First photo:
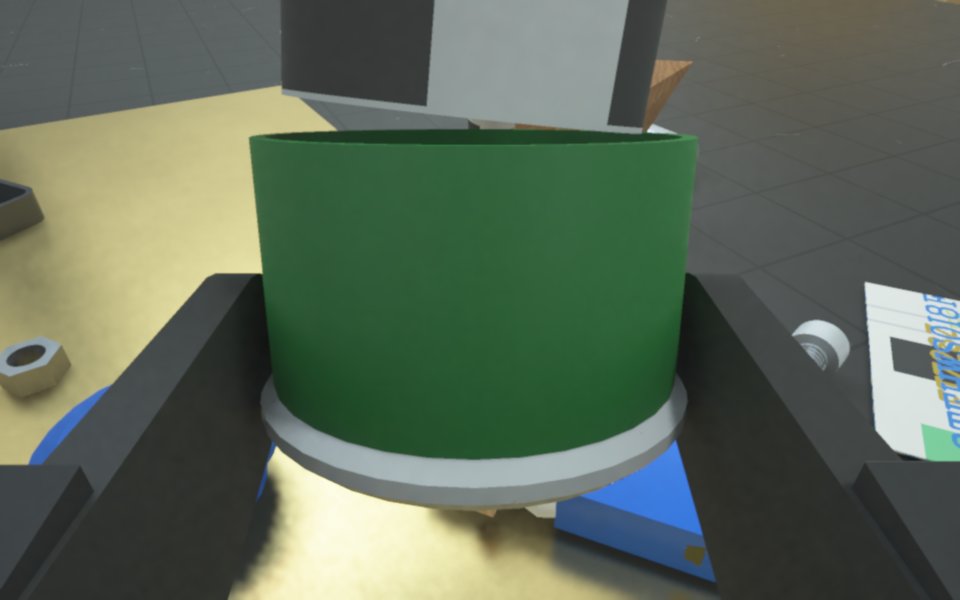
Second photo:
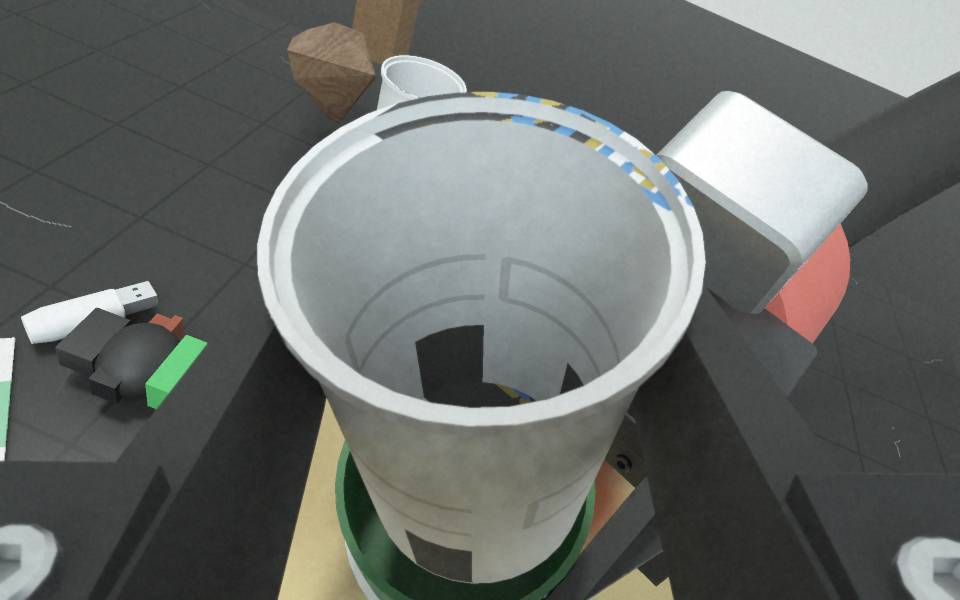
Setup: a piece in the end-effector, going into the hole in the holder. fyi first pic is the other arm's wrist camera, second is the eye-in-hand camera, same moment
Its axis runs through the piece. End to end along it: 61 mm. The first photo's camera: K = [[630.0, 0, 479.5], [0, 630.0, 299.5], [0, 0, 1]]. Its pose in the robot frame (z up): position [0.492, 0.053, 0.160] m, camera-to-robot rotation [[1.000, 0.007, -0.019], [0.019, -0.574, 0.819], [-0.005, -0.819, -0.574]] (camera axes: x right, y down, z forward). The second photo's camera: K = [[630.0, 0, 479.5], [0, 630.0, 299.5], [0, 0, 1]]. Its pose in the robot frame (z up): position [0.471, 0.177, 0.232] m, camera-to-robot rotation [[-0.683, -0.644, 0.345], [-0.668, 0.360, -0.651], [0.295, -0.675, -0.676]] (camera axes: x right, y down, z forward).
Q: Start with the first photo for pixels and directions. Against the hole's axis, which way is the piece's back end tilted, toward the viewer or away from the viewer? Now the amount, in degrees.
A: toward, 0.9 degrees
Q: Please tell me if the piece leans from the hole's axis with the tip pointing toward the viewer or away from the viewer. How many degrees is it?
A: away, 0.9 degrees
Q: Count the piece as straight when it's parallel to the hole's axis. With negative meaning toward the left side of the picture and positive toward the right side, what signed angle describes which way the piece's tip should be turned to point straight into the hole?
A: +5.9°
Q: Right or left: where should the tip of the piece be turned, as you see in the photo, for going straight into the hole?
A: right
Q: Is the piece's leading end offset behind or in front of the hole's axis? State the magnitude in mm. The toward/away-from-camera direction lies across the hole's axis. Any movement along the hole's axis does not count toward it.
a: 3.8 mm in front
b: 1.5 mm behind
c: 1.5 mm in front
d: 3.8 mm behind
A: c
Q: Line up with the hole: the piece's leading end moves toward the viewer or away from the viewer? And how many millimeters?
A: away, 1.5 mm
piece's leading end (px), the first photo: (464, 112)
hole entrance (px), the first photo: (474, 134)
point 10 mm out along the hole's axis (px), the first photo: (474, 33)
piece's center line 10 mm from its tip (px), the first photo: (473, 7)
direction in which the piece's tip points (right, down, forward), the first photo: [-0.10, 0.95, 0.30]
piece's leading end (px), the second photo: (478, 471)
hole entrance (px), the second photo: (466, 477)
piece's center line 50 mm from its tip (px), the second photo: (480, 297)
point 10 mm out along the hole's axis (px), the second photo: (470, 459)
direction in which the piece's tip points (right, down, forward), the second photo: [-0.01, 0.60, 0.80]
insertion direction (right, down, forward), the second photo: [-0.07, 0.53, 0.85]
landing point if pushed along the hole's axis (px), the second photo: (477, 475)
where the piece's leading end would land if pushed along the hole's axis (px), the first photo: (464, 135)
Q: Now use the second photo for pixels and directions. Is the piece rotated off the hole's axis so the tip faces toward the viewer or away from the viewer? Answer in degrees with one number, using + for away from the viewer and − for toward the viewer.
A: -4.0
